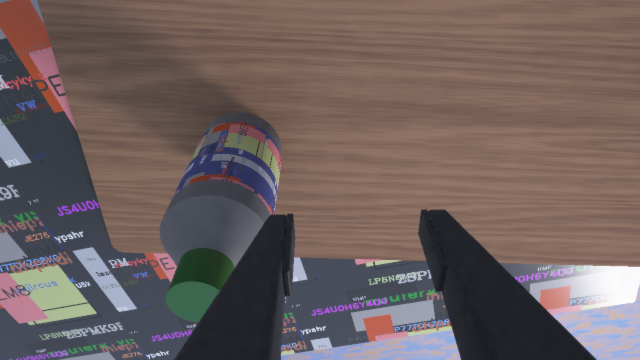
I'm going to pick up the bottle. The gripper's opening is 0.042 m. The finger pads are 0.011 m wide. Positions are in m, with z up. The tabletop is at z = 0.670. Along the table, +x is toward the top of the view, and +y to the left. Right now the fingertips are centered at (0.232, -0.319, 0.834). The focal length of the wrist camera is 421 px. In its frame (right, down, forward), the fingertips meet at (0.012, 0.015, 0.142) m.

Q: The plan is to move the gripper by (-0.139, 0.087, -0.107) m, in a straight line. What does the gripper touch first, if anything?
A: The bottle
